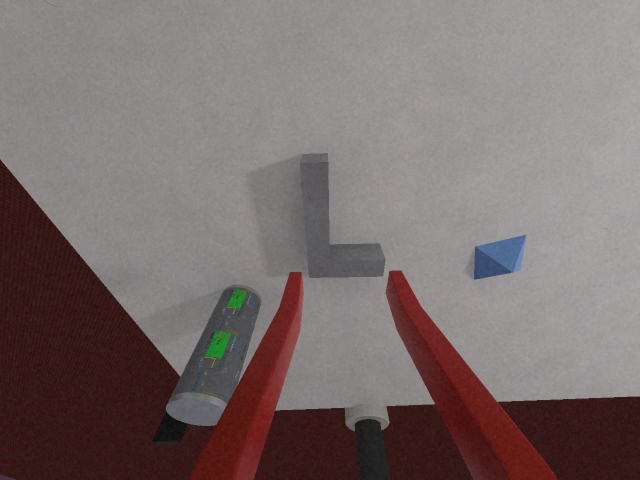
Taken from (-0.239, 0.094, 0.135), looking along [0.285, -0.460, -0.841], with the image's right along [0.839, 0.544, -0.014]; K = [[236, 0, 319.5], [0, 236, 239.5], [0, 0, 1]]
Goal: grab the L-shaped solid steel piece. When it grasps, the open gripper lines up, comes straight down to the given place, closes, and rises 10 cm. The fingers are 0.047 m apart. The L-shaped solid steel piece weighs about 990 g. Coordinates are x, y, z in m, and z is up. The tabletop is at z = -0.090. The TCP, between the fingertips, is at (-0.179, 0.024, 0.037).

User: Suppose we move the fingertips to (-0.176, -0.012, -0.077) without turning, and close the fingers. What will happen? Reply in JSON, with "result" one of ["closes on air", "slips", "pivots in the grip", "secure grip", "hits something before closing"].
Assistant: {"result": "secure grip"}
